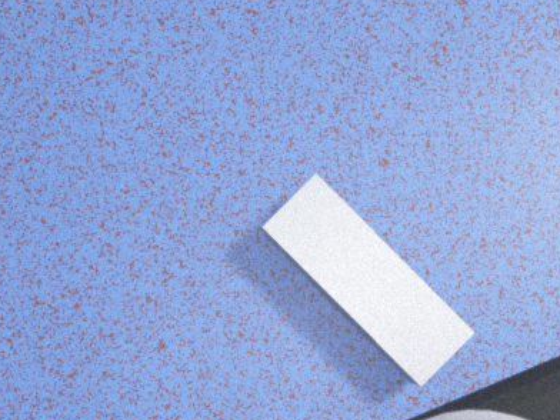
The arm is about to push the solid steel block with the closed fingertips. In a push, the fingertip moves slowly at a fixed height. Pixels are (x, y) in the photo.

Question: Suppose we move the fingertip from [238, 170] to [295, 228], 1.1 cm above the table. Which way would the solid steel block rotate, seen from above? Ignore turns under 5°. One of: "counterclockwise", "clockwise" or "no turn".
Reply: no turn
